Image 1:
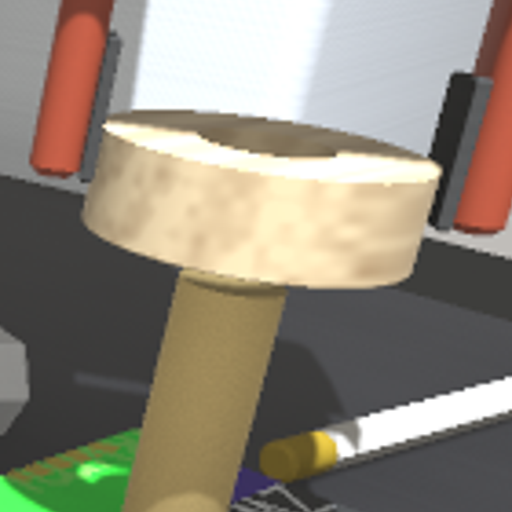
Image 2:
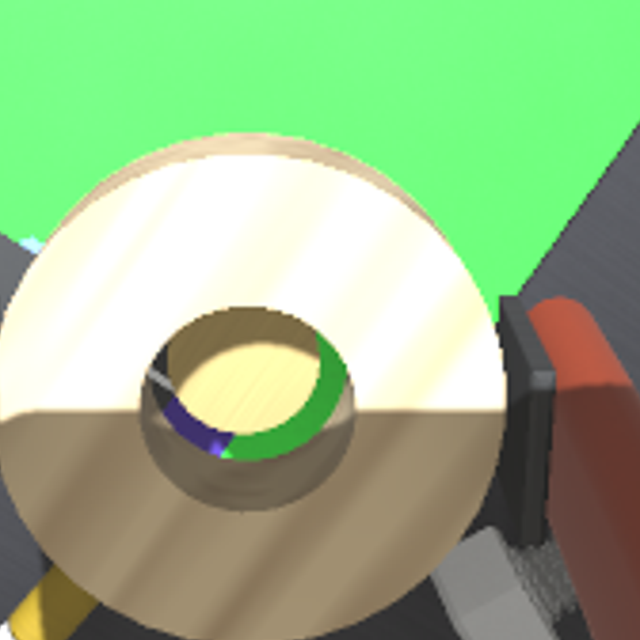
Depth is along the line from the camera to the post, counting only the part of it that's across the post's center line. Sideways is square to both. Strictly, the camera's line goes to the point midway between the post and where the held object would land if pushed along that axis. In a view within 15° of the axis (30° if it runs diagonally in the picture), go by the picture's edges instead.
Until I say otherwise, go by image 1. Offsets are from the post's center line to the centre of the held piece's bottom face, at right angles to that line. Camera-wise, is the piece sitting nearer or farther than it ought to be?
nearer

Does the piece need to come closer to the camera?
No.

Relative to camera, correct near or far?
Far
